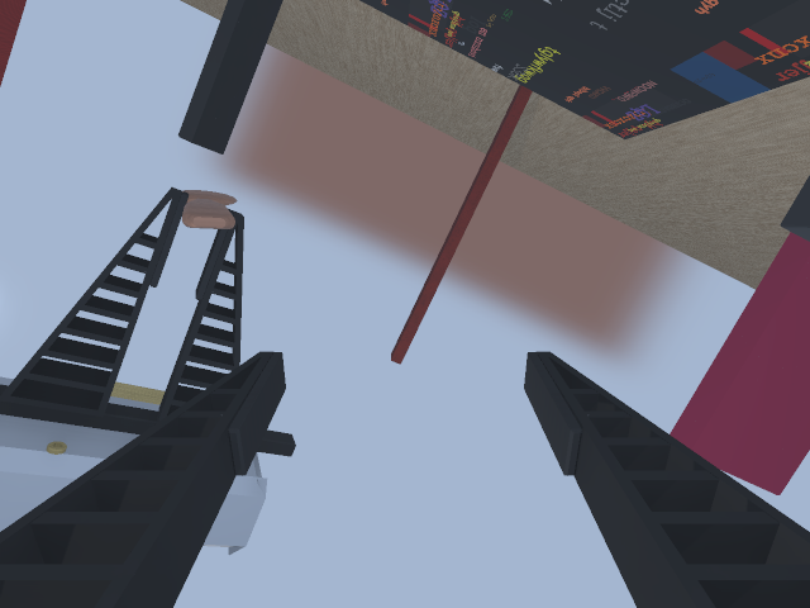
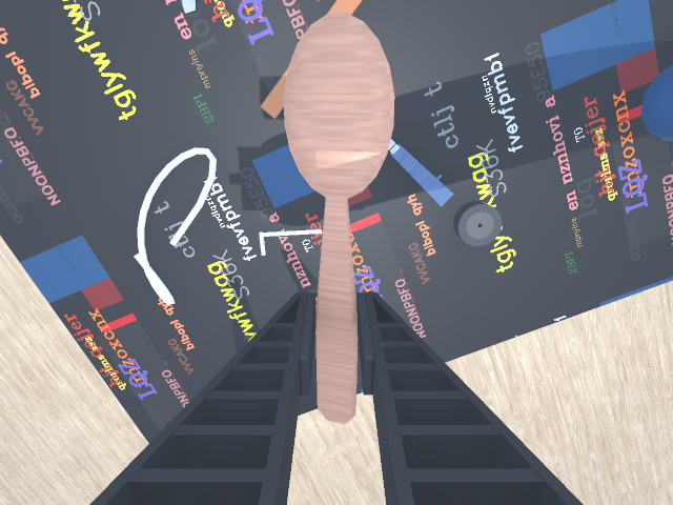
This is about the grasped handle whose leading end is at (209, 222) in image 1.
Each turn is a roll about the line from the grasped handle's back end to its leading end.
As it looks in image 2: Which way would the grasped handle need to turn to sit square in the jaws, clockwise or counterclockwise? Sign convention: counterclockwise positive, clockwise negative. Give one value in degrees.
19

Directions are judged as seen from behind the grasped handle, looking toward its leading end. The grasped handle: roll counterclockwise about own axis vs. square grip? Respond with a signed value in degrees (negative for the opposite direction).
-19
